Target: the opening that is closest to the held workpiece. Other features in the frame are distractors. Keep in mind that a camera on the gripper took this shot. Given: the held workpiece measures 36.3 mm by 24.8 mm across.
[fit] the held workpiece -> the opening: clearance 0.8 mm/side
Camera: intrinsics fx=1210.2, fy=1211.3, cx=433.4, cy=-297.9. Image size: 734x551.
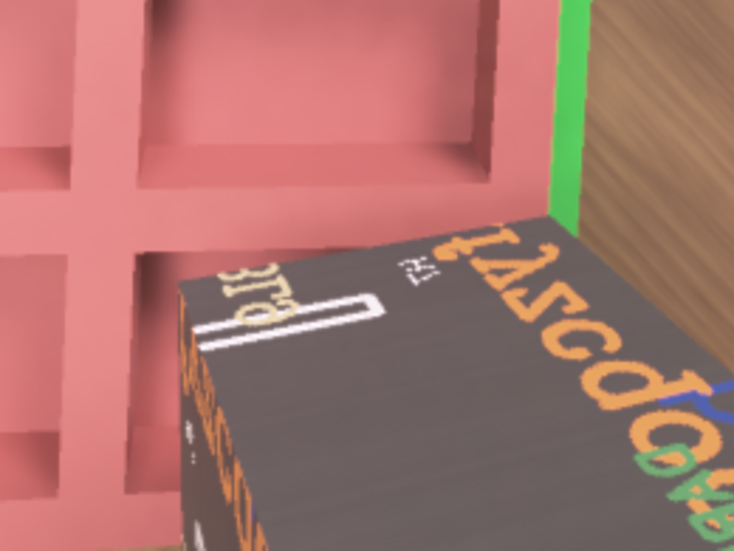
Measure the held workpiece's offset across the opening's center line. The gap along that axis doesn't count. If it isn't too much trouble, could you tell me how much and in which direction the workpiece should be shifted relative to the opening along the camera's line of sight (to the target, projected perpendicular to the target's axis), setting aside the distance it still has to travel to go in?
9.4 mm away from the camera
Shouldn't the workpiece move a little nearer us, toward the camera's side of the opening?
No
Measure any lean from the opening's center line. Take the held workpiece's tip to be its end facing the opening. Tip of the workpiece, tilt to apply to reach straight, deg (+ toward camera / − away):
3°
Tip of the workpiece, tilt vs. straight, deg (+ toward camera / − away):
-3°
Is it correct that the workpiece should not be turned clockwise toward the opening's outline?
No
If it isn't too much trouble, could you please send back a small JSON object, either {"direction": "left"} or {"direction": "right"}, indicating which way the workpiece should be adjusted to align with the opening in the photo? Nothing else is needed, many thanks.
{"direction": "left"}
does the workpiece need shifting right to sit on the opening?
no
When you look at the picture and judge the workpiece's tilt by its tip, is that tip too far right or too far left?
The tip is too far left.
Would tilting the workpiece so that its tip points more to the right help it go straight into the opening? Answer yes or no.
yes
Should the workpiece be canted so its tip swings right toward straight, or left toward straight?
Right
